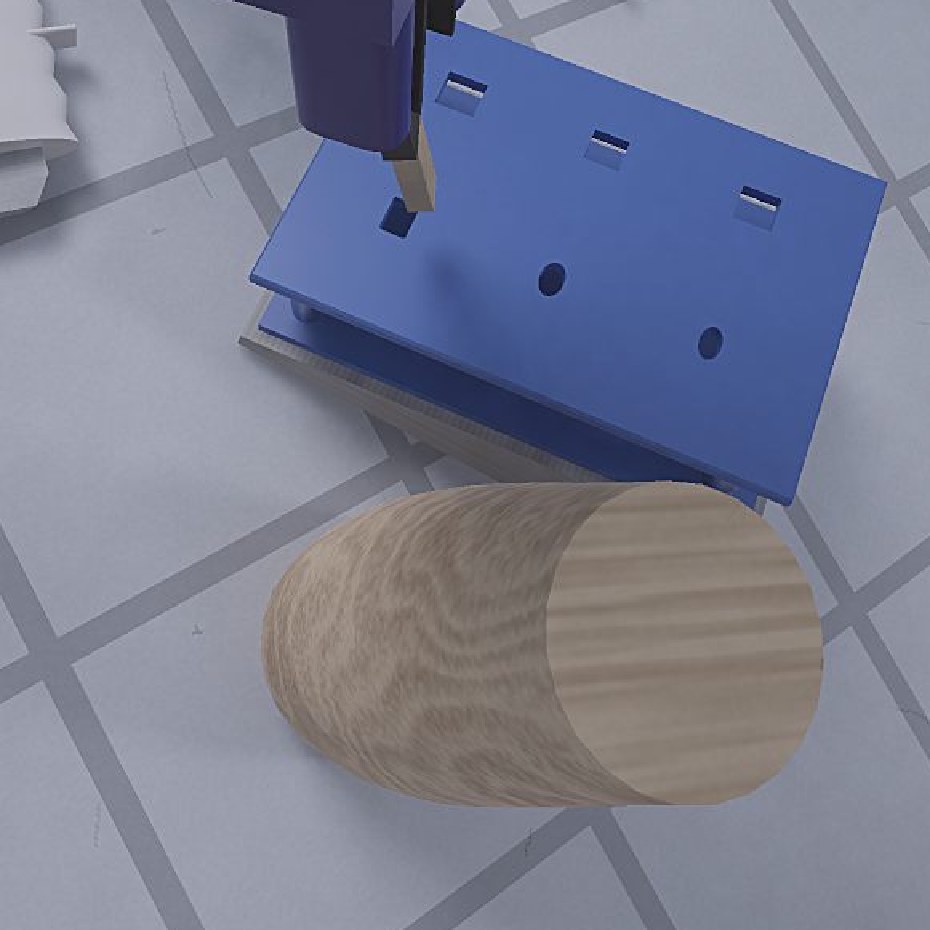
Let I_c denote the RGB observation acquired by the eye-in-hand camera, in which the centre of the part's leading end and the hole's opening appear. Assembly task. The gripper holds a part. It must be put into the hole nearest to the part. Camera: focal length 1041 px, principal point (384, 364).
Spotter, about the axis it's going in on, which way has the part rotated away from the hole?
Counterclockwise
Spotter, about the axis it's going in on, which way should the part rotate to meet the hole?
Clockwise
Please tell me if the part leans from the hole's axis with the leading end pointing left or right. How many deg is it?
12° right
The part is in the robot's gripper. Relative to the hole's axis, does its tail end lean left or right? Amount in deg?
12° left
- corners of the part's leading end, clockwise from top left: (410, 177), (437, 177), (434, 213), (407, 213)
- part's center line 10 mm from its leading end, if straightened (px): (428, 150)
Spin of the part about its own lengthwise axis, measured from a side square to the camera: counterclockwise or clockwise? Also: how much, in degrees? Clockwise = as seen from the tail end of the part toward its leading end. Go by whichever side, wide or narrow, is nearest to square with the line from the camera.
18° clockwise
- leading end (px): (422, 195)
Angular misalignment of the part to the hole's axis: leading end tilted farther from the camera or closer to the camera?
farther
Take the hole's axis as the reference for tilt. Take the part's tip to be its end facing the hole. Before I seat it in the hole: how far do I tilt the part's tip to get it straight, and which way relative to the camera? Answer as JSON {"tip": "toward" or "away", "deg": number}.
{"tip": "toward", "deg": 4}
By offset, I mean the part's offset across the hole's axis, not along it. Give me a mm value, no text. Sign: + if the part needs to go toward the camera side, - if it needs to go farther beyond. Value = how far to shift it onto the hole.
-2.1
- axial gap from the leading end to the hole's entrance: 9.8 mm
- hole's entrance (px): (399, 217)
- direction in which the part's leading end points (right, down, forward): [0.17, 0.32, 0.93]
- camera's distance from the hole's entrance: 14.1 cm
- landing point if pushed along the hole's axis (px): (417, 233)
